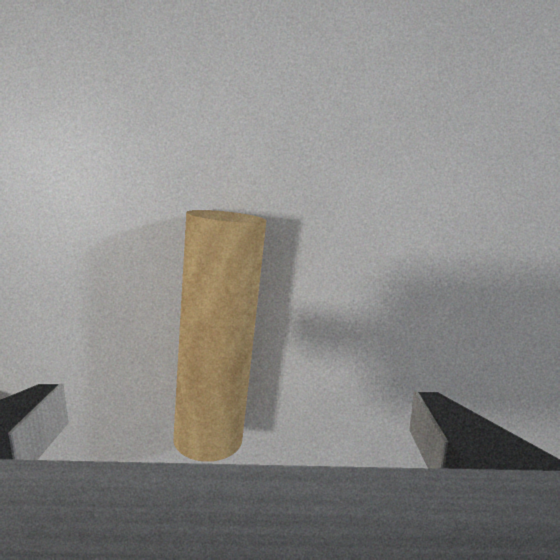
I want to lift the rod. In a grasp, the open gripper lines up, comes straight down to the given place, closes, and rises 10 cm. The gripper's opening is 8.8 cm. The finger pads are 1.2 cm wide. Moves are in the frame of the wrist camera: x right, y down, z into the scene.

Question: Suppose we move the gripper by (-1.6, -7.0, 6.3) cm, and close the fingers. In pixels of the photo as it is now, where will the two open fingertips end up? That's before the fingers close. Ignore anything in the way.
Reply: (107, 185) and (321, 189)

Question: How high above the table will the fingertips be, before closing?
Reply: 1.1 cm

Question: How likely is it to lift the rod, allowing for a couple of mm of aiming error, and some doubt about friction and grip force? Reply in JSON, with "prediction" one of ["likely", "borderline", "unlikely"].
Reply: {"prediction": "unlikely"}

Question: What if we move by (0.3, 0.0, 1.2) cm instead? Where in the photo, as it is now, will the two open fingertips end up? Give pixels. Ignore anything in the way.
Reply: (100, 390) and (410, 397)

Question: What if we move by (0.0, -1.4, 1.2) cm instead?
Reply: (89, 341) and (397, 347)

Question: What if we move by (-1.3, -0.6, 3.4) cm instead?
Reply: (80, 355) and (338, 361)

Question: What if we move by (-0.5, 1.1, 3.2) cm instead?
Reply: (101, 407) and (364, 412)

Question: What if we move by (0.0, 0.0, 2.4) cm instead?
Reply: (105, 379) and (384, 385)
